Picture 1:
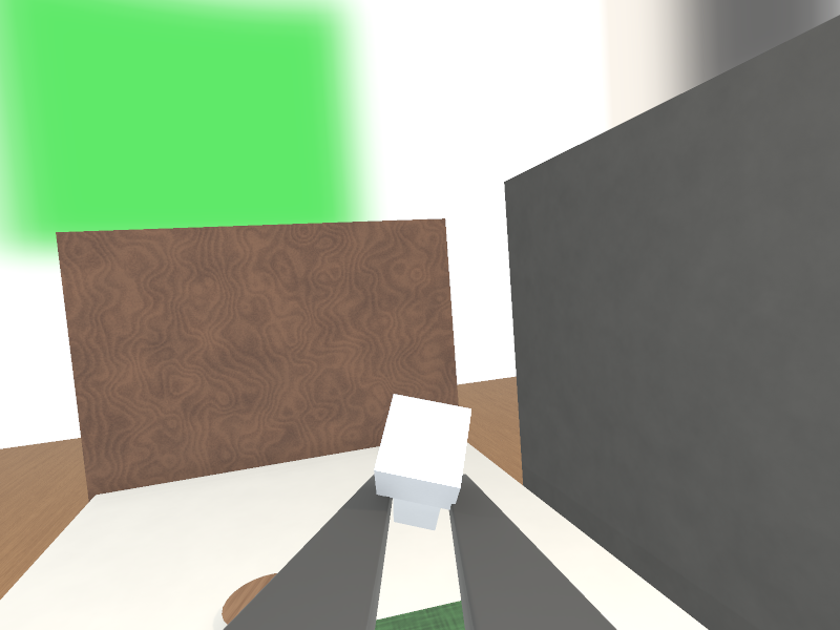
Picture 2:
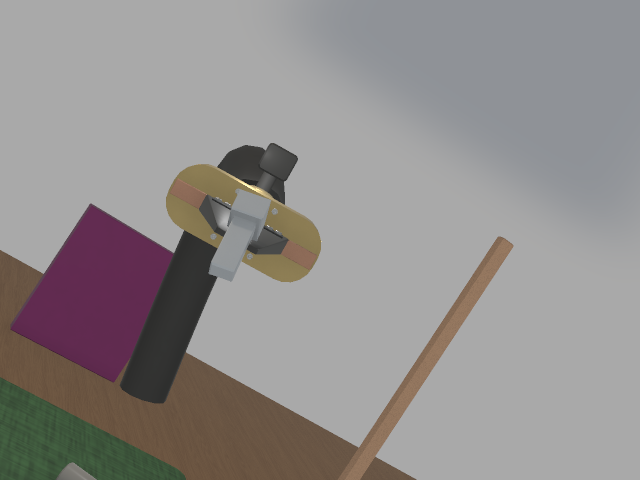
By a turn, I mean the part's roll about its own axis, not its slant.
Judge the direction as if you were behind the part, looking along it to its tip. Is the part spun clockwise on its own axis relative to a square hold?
yes

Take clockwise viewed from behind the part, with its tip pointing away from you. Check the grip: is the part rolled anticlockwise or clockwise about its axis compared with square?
clockwise

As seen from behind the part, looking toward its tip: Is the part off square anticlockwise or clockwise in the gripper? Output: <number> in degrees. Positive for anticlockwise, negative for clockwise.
-11

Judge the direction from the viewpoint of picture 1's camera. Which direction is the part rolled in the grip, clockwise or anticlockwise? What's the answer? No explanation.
clockwise
